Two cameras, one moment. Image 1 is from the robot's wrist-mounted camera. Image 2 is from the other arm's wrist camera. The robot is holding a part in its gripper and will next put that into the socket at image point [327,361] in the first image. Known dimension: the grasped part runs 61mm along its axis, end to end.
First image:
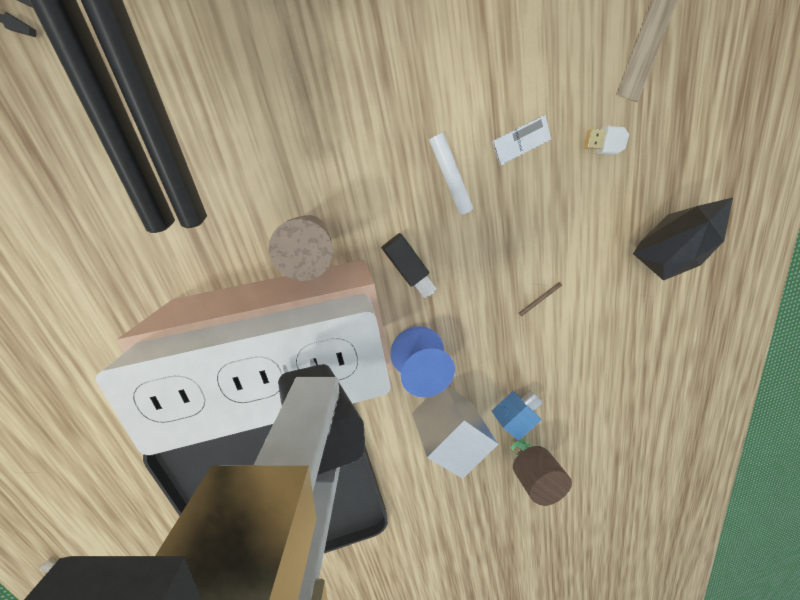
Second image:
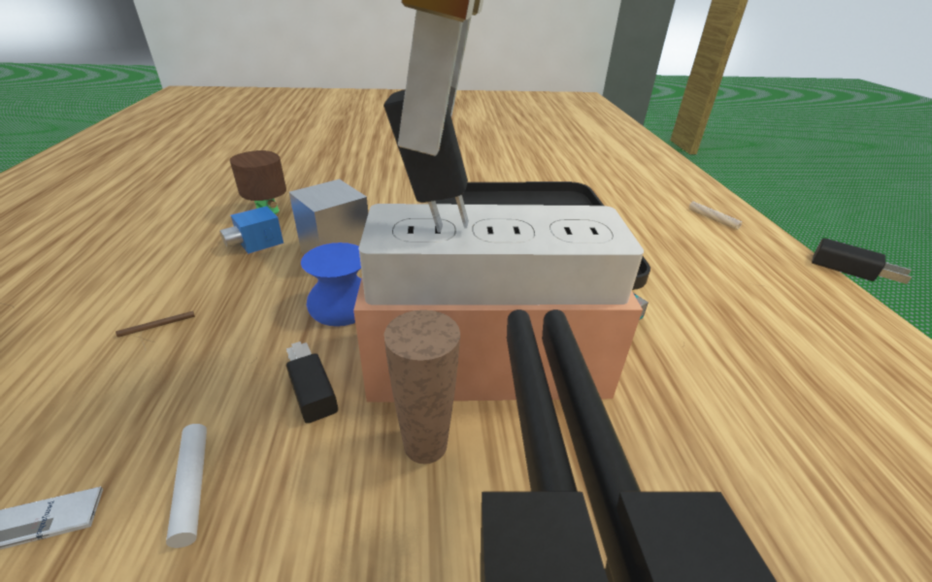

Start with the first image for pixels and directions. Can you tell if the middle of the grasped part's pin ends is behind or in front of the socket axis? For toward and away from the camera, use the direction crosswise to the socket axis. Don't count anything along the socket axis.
behind
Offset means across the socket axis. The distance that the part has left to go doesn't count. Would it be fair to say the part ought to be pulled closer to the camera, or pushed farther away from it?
pulled
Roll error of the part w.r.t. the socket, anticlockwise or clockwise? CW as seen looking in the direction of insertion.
clockwise
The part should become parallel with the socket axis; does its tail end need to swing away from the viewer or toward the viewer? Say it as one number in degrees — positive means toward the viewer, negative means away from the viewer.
-6
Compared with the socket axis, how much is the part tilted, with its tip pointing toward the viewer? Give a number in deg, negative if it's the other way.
-6
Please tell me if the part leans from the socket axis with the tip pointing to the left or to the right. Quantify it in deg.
left, 15°
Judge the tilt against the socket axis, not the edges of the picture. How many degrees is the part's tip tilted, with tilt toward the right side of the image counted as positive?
-15°
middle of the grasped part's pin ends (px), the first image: x=298, y=367
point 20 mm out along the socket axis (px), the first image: x=327, y=384
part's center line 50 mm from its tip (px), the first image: x=324, y=427
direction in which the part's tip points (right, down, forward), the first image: [-0.44, -0.26, 0.86]
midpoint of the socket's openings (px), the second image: x=424, y=229
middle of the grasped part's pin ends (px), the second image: x=453, y=227
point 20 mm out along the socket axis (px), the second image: x=423, y=190
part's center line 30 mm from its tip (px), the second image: x=435, y=167
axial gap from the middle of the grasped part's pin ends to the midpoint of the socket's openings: 3 mm
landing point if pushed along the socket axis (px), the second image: x=453, y=232
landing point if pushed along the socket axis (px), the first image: x=299, y=364
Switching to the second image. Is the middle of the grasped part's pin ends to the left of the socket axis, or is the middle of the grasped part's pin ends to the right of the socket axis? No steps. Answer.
right
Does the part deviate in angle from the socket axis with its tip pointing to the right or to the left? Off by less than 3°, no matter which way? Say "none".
right
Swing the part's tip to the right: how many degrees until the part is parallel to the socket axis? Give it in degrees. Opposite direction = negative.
-16
